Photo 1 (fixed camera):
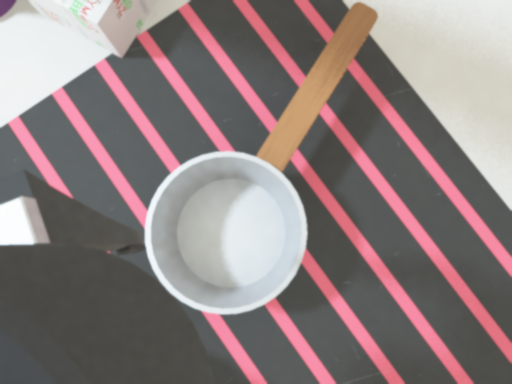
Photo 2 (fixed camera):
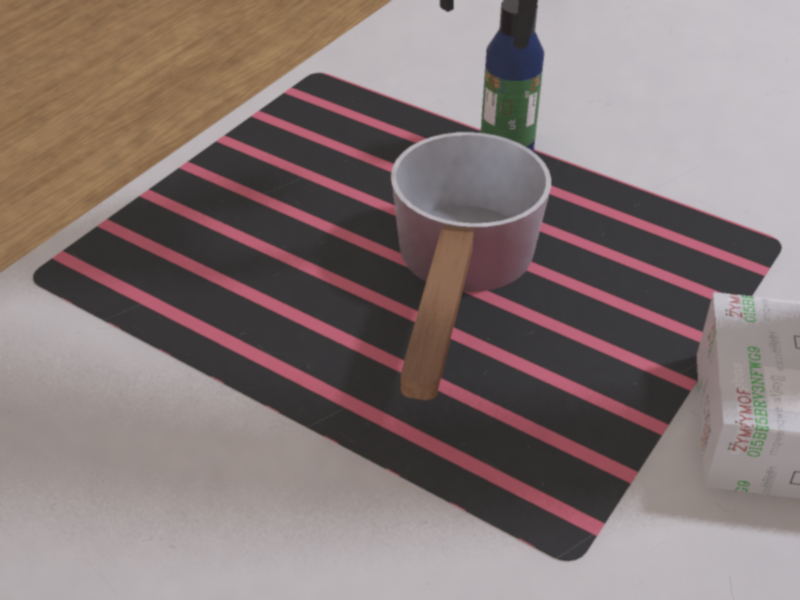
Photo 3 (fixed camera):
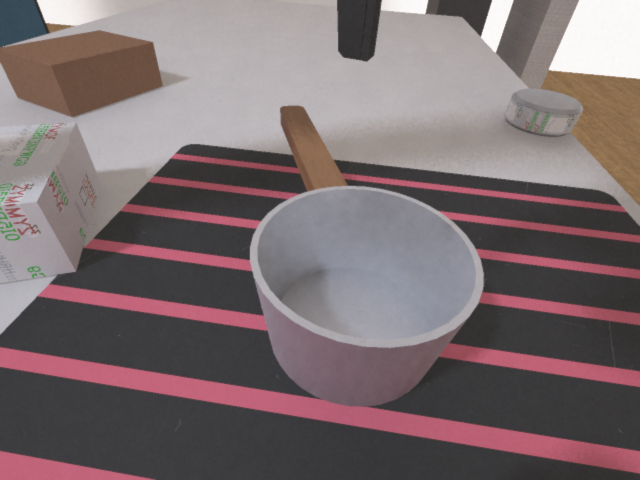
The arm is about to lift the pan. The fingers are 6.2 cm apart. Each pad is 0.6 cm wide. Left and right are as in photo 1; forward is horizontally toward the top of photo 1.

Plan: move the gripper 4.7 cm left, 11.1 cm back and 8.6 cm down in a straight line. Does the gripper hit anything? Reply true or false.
true
